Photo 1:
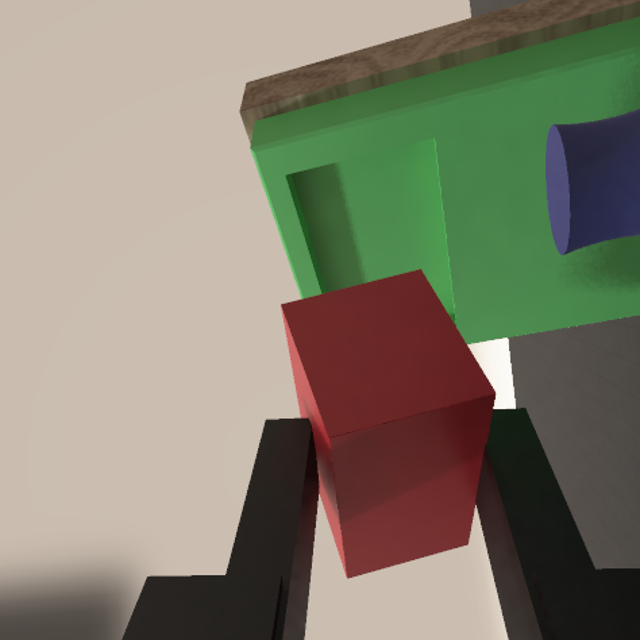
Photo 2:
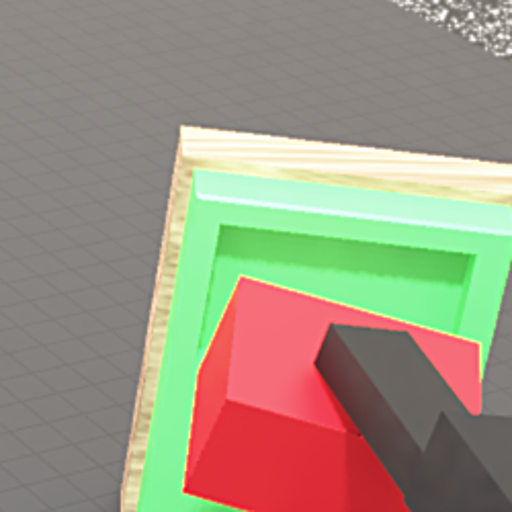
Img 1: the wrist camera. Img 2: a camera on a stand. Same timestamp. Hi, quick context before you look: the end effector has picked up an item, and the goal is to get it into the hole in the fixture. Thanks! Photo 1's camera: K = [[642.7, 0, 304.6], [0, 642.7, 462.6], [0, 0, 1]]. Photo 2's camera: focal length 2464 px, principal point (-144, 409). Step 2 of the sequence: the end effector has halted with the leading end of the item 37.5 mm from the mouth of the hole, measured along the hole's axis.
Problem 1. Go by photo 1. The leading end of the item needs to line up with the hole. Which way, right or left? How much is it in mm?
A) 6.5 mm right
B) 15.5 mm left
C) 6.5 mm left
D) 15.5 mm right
A
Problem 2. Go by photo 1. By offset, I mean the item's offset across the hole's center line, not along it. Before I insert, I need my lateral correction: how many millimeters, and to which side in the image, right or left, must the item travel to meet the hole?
6.5 mm, right
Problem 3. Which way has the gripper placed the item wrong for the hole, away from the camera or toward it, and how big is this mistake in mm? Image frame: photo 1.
Away from the camera, 4.7 mm.
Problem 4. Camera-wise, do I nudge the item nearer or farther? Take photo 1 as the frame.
nearer
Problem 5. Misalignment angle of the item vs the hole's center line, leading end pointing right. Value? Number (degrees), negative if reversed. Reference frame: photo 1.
-16
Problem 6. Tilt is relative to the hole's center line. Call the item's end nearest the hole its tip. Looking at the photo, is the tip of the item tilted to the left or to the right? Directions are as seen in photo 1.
To the left.
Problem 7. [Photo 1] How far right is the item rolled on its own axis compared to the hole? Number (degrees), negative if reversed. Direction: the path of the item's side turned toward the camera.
9
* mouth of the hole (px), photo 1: (380, 261)
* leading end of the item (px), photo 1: (357, 376)
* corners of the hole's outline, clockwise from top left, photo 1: (285, 175), (434, 137), (457, 331), (339, 352)
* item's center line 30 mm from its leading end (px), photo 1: (399, 475)
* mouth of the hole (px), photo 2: (333, 308)
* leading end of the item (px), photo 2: (336, 357)
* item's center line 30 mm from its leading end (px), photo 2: (329, 459)
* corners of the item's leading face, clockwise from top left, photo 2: (240, 275), (480, 342), (428, 436), (197, 371)
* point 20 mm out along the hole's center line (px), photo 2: (340, 349)
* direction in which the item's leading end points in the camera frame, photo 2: [0.18, -0.70, 0.69]
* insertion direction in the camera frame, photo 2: [0.09, -0.49, 0.87]
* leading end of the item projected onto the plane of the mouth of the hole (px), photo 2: (323, 277)
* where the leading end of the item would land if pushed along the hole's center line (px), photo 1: (356, 278)
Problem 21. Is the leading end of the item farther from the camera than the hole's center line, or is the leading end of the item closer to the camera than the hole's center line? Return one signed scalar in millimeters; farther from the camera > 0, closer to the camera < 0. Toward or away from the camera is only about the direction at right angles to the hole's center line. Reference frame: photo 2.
-7.9
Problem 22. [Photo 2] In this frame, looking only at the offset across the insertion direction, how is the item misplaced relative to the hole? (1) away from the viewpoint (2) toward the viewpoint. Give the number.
2
